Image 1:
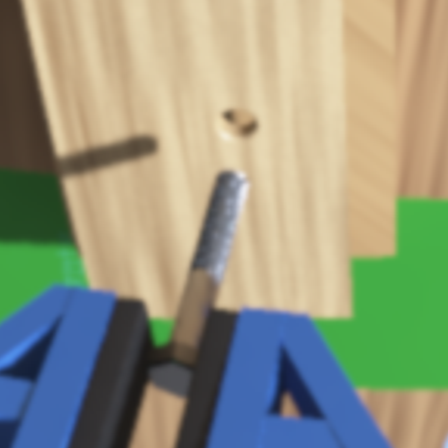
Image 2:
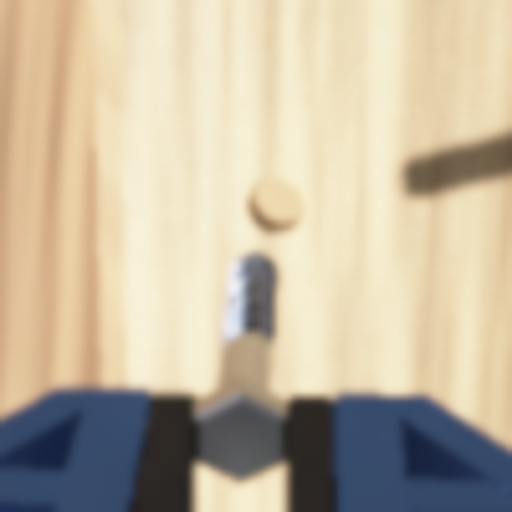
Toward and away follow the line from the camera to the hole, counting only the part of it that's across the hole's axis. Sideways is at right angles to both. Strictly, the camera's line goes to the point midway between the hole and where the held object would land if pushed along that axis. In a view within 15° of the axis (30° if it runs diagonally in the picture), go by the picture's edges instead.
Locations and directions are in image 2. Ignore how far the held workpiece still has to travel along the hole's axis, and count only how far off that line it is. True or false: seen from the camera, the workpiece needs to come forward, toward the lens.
True

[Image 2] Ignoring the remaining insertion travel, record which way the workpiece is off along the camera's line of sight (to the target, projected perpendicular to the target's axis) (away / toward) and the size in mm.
Away, 1 mm

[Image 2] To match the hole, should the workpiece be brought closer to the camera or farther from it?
Closer

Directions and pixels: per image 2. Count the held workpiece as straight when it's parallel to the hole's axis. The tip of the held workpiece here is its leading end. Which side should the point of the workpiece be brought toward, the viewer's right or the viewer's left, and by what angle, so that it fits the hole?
The viewer's right, 7.0°
